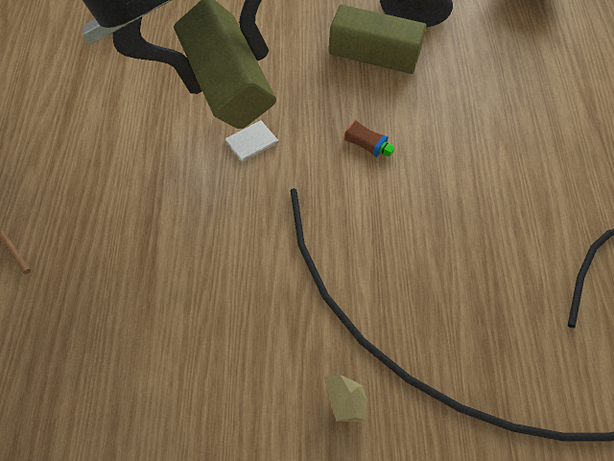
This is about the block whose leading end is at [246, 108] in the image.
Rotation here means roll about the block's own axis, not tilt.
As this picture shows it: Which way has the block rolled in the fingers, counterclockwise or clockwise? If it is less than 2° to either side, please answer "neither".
Counterclockwise
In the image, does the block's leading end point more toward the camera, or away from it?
Toward
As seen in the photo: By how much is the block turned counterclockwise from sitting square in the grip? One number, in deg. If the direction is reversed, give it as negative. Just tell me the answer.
17
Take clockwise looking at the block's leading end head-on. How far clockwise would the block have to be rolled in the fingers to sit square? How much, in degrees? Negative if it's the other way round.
17
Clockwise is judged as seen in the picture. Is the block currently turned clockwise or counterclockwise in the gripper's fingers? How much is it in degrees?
Counterclockwise, 17°
